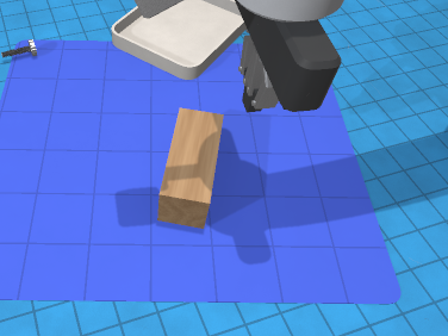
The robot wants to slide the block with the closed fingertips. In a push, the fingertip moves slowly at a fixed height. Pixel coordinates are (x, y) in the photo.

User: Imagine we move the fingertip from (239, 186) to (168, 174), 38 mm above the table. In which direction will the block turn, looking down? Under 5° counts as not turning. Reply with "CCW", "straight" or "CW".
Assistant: CW
